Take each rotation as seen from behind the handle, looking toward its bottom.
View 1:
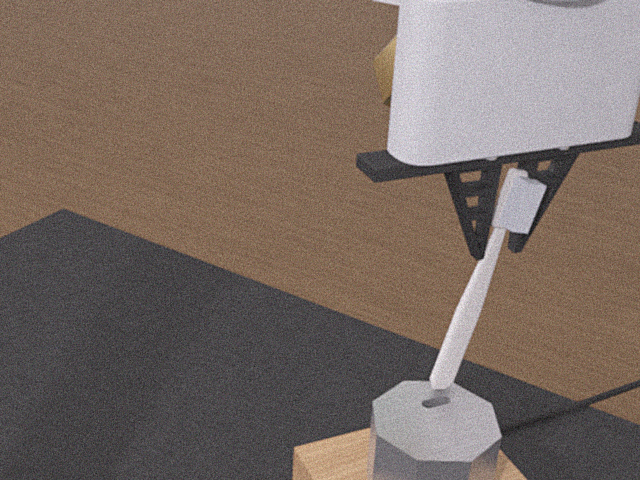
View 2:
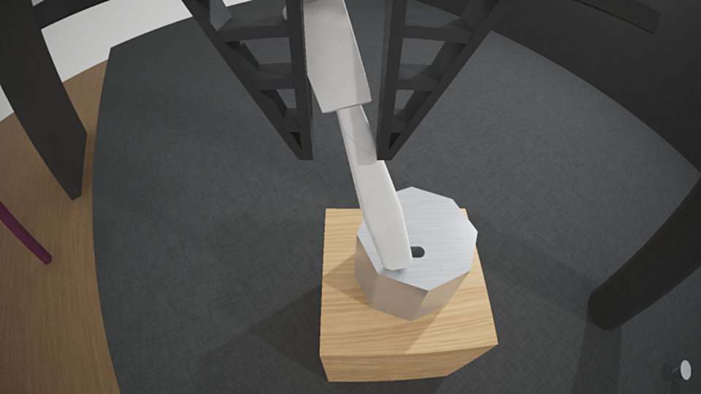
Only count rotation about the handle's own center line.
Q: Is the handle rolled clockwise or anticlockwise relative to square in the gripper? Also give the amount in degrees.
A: 2 degrees anticlockwise
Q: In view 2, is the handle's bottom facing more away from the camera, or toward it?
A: away
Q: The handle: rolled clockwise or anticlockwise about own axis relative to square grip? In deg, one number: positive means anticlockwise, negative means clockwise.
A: 2
